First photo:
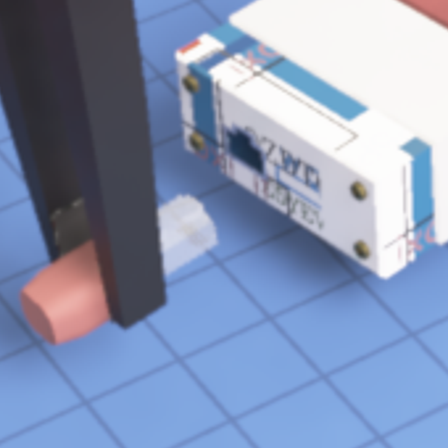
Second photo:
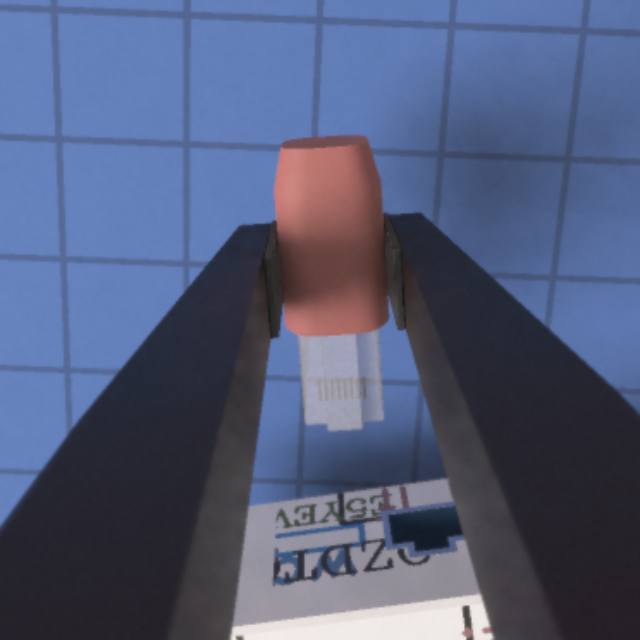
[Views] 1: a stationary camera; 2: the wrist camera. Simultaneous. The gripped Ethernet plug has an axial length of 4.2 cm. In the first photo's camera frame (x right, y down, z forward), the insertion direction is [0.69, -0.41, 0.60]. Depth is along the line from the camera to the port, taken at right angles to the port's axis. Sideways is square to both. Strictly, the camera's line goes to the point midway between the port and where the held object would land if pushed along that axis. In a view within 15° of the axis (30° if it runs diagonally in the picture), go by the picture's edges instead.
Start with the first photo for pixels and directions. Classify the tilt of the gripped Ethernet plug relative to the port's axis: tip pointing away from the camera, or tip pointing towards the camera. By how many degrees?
towards, 7 degrees
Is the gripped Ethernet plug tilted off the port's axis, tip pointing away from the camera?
no
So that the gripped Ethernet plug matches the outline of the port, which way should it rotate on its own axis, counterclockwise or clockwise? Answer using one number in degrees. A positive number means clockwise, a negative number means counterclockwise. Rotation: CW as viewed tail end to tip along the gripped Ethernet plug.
0
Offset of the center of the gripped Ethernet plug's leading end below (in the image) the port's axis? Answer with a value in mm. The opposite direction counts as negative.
7.0
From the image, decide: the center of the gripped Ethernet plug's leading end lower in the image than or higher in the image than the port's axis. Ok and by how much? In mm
lower, 7.0 mm
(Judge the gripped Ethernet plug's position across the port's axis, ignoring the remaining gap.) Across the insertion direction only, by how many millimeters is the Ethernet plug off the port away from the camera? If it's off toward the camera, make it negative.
-7.3 mm
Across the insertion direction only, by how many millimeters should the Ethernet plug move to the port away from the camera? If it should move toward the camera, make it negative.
+7.3 mm
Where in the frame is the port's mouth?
[245, 152]
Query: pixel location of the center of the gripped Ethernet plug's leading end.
[199, 218]
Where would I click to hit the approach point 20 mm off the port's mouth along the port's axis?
[176, 195]
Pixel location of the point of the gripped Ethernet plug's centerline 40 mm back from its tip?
[44, 314]
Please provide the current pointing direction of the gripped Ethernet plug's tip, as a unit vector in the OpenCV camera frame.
[0.74, -0.44, 0.50]
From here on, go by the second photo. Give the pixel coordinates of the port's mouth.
[427, 524]
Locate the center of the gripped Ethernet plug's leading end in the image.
[343, 412]
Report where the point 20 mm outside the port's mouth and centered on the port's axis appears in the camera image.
[411, 413]
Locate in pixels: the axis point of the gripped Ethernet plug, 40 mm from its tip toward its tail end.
[325, 153]
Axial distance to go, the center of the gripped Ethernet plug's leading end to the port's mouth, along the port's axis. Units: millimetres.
22.0 mm
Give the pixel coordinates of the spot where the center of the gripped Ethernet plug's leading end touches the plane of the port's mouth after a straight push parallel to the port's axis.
[364, 535]
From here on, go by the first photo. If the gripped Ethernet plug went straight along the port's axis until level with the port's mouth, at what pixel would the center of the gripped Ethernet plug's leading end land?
[275, 170]
